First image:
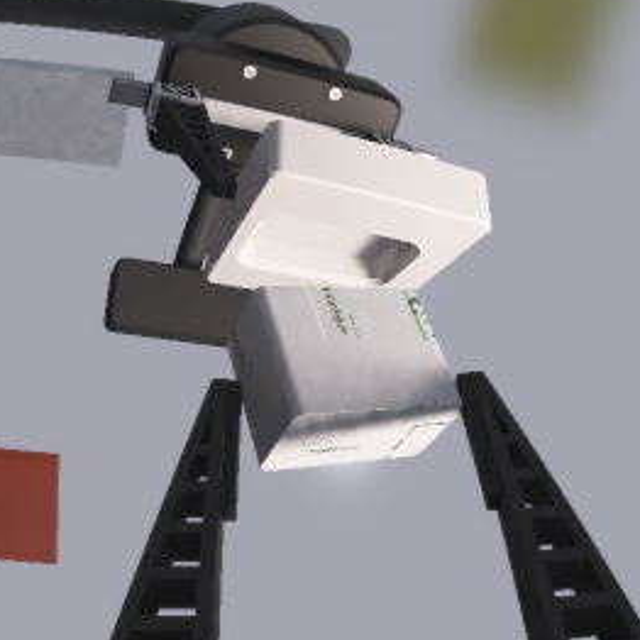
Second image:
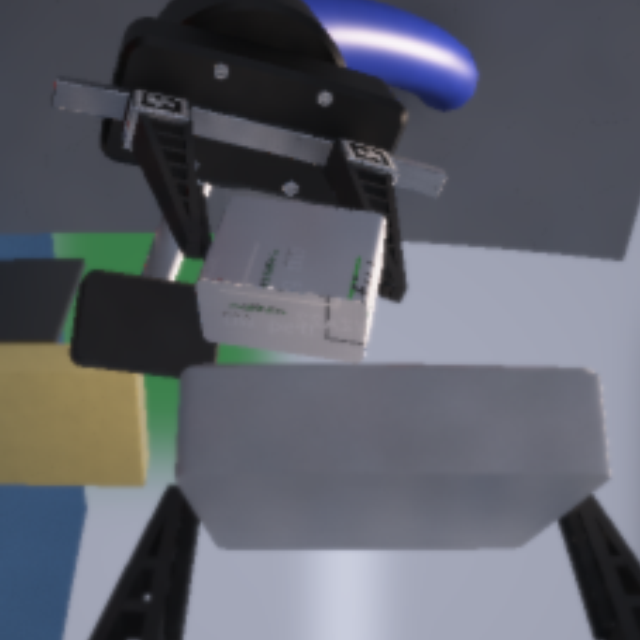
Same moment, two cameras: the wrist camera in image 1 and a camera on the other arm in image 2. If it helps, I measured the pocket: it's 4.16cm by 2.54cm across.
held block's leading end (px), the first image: (321, 318)
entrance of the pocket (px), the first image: (328, 254)
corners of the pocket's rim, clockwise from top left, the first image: (271, 216), (419, 248), (375, 287), (240, 262)
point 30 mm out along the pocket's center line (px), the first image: (330, 359)
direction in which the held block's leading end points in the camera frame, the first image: [-0.27, -0.84, 0.46]
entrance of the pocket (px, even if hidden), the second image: (363, 425)
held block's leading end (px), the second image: (281, 322)
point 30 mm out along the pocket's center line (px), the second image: (360, 270)
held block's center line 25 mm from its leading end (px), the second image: (303, 245)
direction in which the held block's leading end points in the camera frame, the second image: [-0.19, 0.85, -0.49]
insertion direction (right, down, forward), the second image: [0.00, 0.97, -0.24]
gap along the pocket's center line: 34 mm
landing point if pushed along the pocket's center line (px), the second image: (279, 472)
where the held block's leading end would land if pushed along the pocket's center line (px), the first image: (320, 183)
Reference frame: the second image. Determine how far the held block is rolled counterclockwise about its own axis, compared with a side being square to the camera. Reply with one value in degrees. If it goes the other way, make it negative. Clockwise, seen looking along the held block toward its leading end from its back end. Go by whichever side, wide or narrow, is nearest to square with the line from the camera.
-12
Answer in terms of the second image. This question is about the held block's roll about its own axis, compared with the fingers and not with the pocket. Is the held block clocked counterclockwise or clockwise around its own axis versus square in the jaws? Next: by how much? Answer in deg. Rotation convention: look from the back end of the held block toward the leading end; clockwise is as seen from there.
clockwise, 22°
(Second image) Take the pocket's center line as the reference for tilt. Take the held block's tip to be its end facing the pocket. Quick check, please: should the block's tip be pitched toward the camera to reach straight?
No
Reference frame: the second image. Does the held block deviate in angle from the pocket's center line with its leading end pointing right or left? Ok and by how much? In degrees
left, 11°
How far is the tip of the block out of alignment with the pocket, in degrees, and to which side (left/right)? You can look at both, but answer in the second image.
11 degrees, left
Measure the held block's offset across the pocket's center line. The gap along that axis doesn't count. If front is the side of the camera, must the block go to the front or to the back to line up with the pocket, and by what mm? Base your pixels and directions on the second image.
To the front, 30 mm.
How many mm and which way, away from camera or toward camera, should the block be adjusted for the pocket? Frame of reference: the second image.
30 mm toward the camera.
